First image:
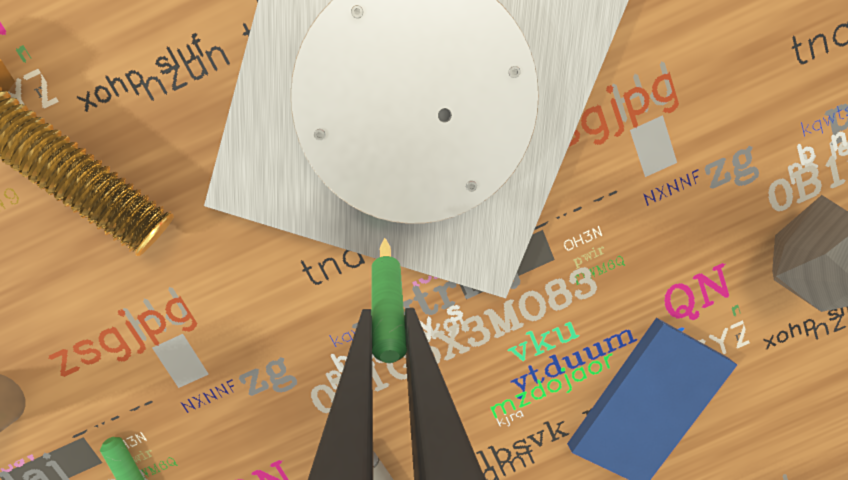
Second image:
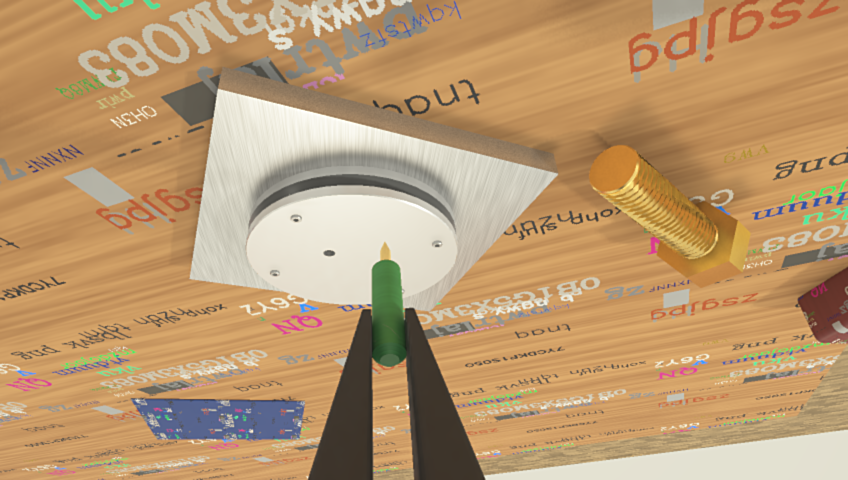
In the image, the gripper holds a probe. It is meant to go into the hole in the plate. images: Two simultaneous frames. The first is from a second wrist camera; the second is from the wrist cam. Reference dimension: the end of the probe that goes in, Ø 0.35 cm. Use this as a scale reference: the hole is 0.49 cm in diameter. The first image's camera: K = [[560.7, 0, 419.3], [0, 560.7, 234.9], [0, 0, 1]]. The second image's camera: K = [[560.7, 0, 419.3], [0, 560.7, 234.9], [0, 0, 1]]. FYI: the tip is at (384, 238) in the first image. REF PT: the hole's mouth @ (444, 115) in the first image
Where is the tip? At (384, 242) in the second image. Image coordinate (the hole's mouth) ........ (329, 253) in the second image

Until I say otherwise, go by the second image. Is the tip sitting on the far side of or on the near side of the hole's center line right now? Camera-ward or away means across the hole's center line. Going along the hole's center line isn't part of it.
near side
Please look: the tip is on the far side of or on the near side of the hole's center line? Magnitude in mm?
near side, 39 mm
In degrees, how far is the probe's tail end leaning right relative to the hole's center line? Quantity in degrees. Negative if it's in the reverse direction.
-1
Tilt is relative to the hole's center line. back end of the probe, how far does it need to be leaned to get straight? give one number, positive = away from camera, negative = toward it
+20°
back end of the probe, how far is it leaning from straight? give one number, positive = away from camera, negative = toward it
-20°
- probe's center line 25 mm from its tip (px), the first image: (386, 289)
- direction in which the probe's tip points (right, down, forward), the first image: [-0.07, -0.59, 0.81]
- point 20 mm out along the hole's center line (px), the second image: (327, 297)
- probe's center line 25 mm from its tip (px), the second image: (386, 293)
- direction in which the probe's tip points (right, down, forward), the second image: [-0.07, -0.59, 0.81]
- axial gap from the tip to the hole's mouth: 20 mm
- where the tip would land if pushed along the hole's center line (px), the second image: (383, 194)
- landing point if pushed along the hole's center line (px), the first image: (383, 223)
